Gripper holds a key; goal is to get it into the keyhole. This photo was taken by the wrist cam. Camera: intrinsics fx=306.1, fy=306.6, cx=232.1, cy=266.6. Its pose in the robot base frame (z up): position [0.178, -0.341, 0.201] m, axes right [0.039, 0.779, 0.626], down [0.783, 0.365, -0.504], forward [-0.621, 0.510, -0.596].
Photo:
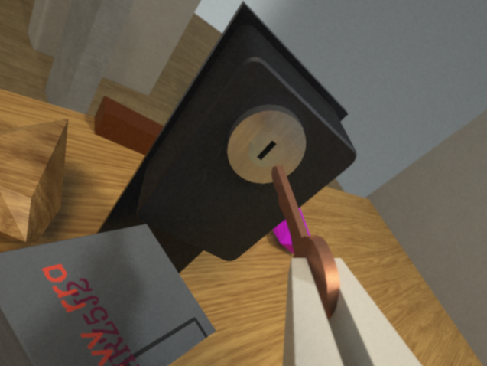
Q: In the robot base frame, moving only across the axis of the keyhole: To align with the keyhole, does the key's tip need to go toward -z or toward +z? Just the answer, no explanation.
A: -z

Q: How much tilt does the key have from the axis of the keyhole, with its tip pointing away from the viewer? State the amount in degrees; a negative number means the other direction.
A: -8

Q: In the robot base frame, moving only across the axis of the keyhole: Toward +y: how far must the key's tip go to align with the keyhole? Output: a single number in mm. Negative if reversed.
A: +1.0

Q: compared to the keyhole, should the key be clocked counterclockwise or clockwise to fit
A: clockwise

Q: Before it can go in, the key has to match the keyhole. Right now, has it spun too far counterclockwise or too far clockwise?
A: counterclockwise

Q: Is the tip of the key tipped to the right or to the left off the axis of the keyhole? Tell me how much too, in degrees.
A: left, 5°

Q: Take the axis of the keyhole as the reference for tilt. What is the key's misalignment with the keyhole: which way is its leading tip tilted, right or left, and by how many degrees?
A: Left, 5 degrees

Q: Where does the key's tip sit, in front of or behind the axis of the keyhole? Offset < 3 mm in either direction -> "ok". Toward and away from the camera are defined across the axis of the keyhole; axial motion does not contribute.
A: ok

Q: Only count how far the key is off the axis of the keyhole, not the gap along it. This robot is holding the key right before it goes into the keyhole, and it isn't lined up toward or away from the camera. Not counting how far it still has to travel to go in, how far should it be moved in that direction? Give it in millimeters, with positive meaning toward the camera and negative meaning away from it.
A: -2.3 mm

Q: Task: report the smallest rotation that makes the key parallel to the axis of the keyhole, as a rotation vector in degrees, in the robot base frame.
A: [0, 0, -9]

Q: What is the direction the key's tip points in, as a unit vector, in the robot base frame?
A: [-0.99, -0.16, 0.00]

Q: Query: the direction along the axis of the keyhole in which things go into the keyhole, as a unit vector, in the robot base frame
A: [-1.00, 0.00, 0.00]
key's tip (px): [274, 170]
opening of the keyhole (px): [266, 150]
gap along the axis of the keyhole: 17.1 mm
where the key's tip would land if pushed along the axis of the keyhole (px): [269, 144]
